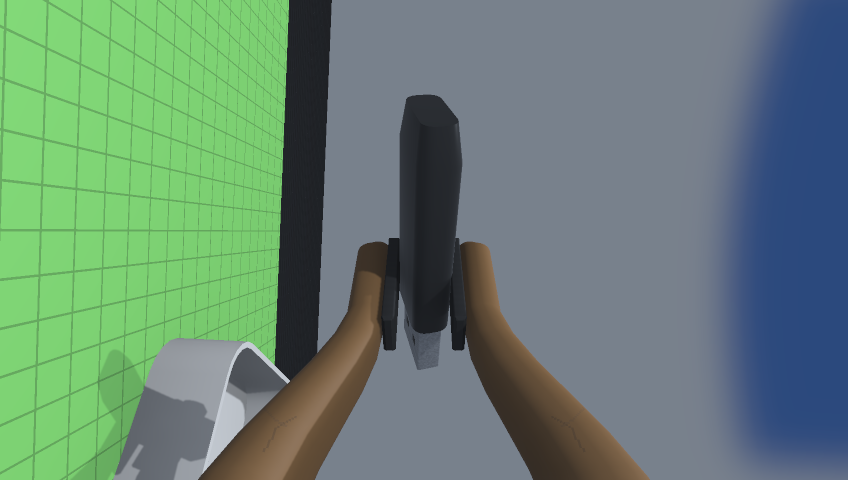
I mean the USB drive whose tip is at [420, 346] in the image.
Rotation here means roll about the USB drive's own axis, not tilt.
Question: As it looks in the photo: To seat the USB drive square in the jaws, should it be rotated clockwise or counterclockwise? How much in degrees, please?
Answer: clockwise, 15.1°
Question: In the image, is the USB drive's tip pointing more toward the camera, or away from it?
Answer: away
